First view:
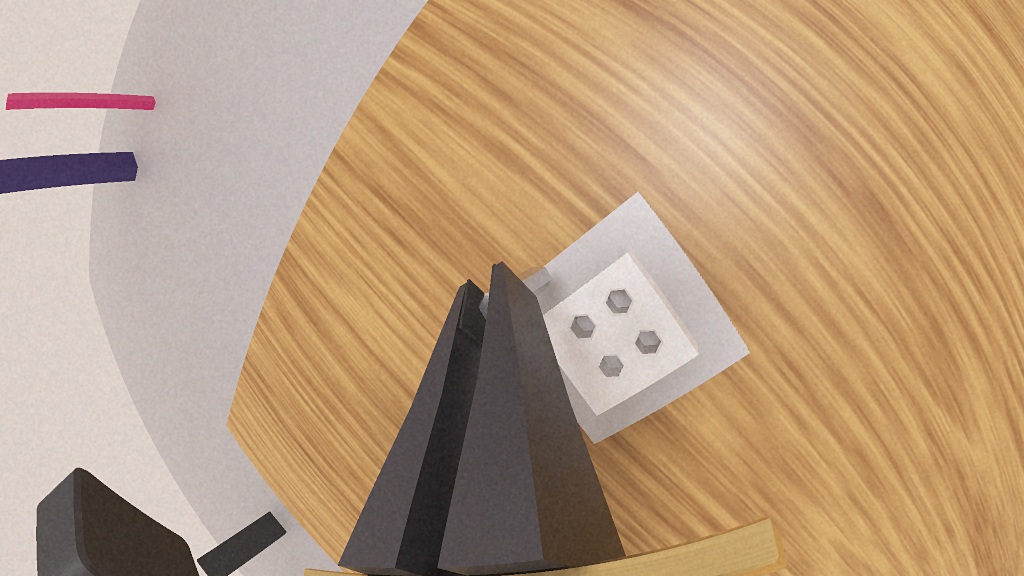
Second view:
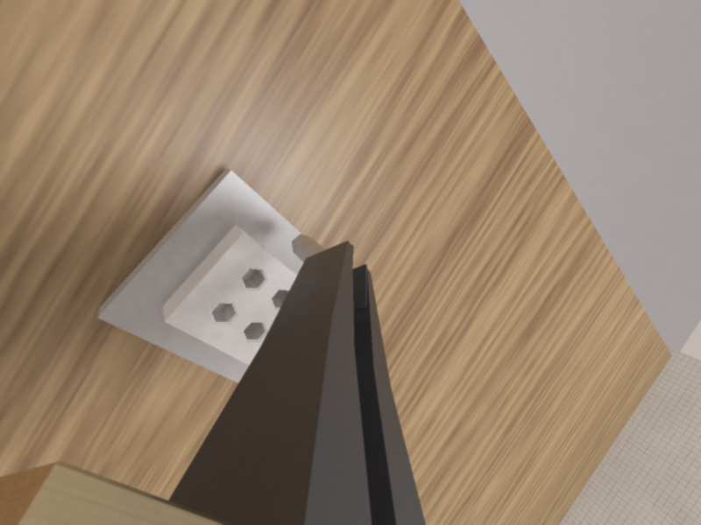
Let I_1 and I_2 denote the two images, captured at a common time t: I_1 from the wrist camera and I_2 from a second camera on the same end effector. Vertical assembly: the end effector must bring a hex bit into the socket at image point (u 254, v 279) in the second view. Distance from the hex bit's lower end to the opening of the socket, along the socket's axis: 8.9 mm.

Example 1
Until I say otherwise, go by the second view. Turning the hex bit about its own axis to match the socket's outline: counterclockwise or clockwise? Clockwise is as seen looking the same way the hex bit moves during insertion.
counterclockwise

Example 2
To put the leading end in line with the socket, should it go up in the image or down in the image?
down

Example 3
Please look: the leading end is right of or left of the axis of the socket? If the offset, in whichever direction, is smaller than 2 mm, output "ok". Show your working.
Leading end at [301, 244], socket at [254, 279]
Gap along the axis ≈ 8.9 mm
Pushed straight in, it lands at [294, 238]
Its miss has a component of 43.4 px right
Scale that way ≈ 2.19 px/mm
Offset = 43.4 / 2.19 = 19.8 mm
Answer: right
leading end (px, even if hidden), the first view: [540, 277]
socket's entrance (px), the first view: [582, 327]
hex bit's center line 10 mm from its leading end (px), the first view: [530, 283]
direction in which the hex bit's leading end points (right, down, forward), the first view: [0.39, -0.23, 0.89]
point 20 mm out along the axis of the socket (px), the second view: [267, 297]
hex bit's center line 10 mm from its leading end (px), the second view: [309, 251]
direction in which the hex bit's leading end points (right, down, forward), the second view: [-0.43, -0.33, 0.84]
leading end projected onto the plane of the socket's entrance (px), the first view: [547, 274]
